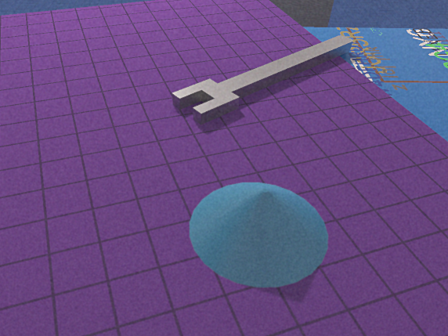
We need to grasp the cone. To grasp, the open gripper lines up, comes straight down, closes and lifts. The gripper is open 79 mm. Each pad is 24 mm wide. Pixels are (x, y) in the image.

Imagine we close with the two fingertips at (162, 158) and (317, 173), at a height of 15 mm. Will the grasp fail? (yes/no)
yes
